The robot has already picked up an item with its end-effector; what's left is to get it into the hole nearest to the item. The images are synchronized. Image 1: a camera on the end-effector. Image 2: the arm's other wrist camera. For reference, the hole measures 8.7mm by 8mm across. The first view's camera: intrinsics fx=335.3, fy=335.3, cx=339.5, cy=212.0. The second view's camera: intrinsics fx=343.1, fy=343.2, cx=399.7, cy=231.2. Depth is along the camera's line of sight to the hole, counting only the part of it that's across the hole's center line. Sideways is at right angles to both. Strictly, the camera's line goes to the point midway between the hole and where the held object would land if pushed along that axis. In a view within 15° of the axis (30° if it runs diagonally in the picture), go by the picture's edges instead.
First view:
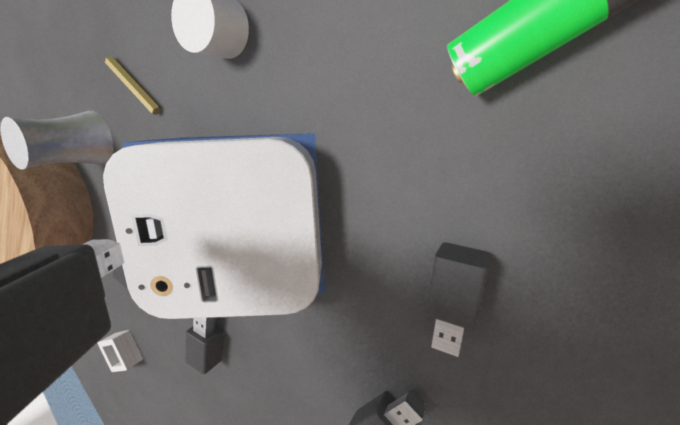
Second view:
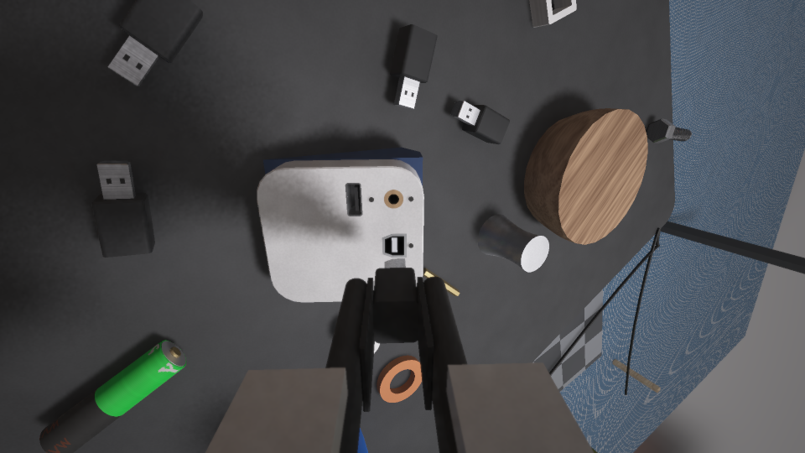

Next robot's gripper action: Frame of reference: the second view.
It's lined up and straight, so push it straight in.
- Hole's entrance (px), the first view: (150, 230)
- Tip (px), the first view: (109, 253)
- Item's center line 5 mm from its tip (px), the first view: (96, 260)
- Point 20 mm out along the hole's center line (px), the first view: (108, 253)
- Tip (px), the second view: (394, 268)
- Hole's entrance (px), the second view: (394, 245)
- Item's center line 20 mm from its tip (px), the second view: (395, 299)
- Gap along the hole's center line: 20 mm
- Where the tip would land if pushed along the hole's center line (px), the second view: (394, 245)
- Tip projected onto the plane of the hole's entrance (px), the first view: (150, 230)
